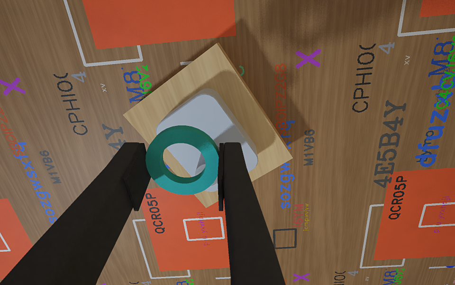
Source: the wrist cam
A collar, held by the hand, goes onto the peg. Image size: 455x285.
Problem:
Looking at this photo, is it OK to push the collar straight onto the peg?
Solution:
No. Shift the collar 15.0 mm right and 19.2 mm farther from the camera. Then guide it straight on.
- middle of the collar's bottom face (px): [184, 158]
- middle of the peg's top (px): [207, 175]
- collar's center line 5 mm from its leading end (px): [183, 163]
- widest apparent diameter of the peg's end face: 25 px
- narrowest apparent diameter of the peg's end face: 22 px
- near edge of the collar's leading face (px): [193, 126]
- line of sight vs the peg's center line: 32°
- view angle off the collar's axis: 29°
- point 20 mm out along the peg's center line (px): [204, 194]
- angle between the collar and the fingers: 13°
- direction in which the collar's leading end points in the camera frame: [0.02, -0.39, 0.92]
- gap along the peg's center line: 21.4 mm
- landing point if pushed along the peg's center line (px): [191, 142]
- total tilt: 0°
